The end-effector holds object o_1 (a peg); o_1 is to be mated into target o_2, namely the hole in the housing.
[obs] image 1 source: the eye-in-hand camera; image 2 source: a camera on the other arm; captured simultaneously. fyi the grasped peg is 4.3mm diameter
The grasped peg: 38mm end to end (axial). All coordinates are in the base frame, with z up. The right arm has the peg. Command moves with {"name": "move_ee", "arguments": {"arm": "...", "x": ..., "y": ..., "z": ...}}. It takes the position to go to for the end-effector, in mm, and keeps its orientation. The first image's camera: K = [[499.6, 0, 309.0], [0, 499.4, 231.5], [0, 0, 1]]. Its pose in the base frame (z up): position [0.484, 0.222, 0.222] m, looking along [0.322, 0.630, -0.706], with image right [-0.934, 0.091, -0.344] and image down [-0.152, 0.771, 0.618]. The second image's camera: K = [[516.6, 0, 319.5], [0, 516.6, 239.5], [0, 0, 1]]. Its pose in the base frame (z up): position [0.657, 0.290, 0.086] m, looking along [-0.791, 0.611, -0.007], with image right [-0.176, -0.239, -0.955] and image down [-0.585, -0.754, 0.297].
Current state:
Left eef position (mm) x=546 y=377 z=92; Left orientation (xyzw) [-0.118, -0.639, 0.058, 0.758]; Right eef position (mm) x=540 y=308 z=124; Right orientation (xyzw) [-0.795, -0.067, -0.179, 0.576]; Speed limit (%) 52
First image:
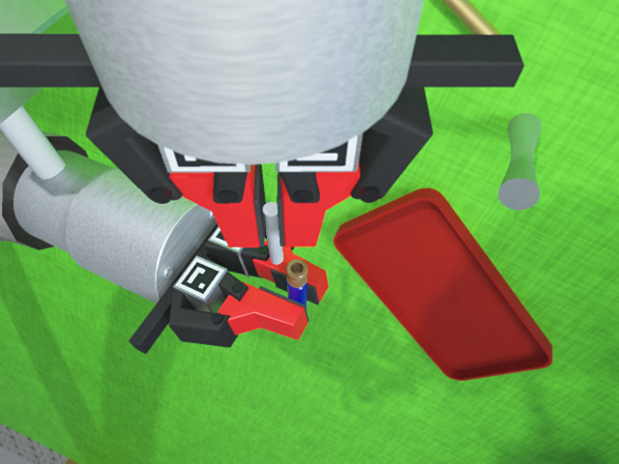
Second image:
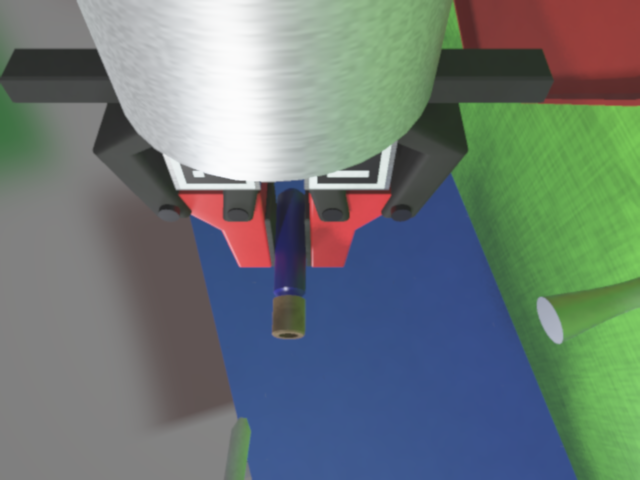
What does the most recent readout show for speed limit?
52%

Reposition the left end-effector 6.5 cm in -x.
{"name": "move_ee", "arguments": {"arm": "left", "x": 481, "y": 377, "z": 92}}

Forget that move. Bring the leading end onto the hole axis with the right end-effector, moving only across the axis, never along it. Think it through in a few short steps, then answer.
Now at x=540 y=308 z=124
Move by x=-4 y=-2 z=-9
x: 540 - 4 = 536
y: 308 - 2 = 306
z: 124 - 9 = 115
Answer: {"name": "move_ee", "arguments": {"arm": "right", "x": 536, "y": 306, "z": 115}}
